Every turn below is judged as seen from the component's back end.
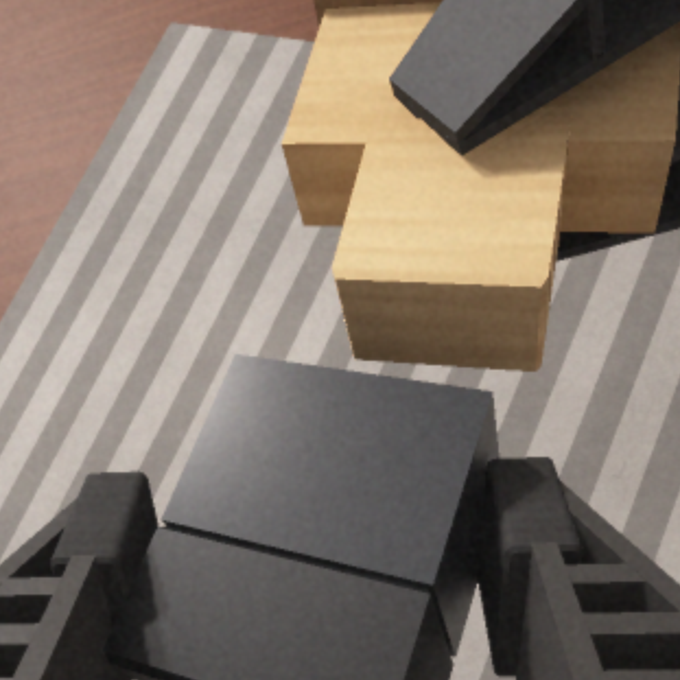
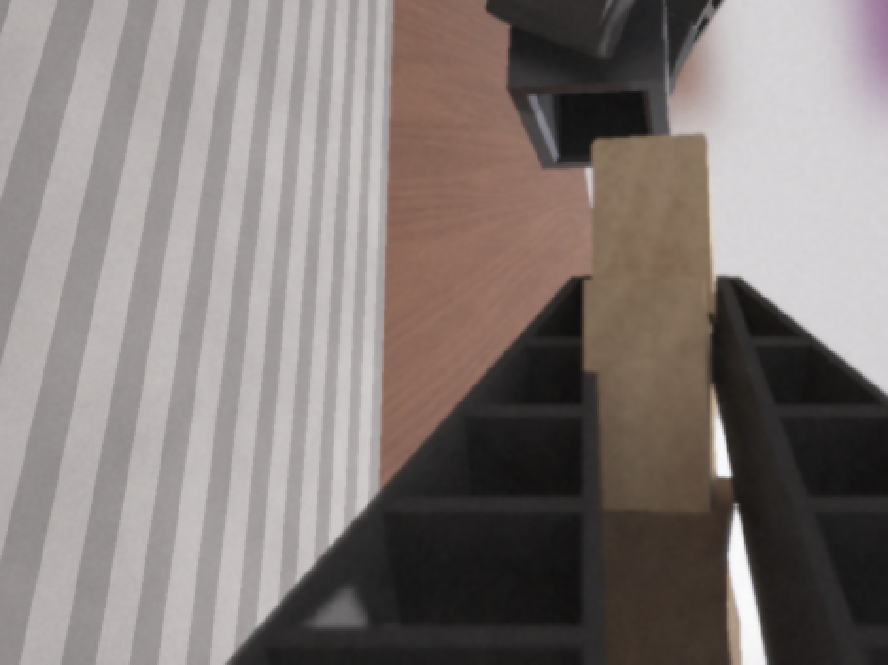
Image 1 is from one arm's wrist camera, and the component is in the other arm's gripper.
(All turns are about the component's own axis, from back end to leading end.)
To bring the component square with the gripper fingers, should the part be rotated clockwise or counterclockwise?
Clockwise
